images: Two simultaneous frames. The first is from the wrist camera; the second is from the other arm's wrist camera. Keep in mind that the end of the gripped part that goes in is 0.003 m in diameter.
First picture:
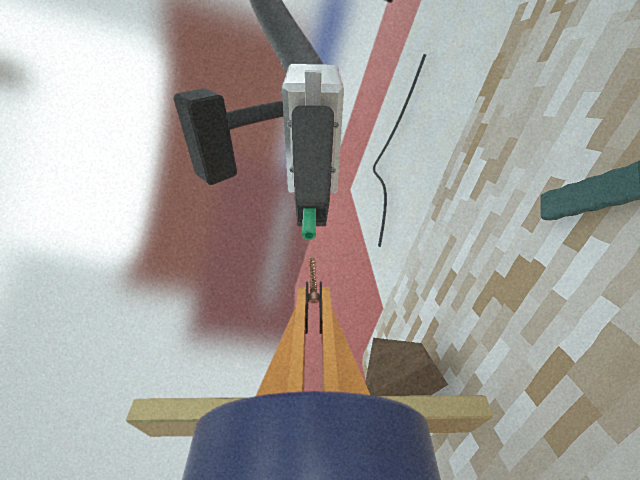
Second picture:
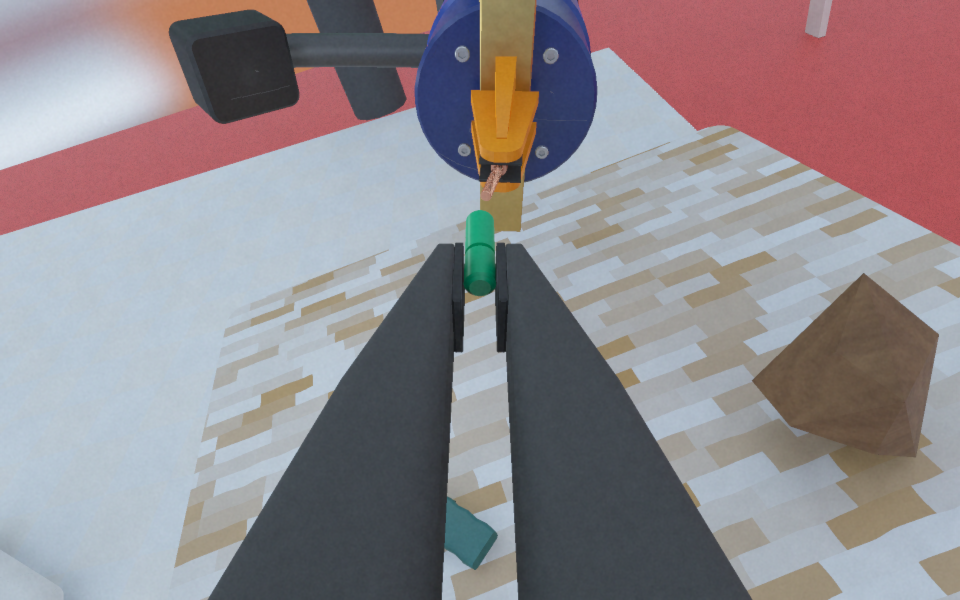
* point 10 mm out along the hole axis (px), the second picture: [480, 198]
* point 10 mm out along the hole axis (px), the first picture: [308, 250]
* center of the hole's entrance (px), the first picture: [309, 235]
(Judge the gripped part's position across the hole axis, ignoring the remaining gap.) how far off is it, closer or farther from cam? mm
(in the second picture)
farther, 1.5 mm
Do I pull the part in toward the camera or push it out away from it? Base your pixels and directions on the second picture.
Pull it in toward the camera, 1.5 mm.
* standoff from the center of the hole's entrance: 13.6 mm
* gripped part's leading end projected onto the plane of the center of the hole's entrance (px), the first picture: [312, 237]
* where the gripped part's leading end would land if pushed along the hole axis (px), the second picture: [486, 226]
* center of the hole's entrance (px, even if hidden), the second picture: [480, 221]
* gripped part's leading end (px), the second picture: [485, 196]
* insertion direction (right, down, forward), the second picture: [0.00, 0.69, -0.73]
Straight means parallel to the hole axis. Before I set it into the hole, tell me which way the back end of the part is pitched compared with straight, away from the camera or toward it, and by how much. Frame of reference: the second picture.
Away from the camera by 3°
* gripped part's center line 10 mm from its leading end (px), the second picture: [493, 179]
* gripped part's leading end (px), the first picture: [311, 258]
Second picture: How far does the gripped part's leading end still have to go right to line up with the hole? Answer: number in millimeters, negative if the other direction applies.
-1.5
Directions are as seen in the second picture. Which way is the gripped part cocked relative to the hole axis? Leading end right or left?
left
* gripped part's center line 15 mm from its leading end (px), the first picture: [313, 289]
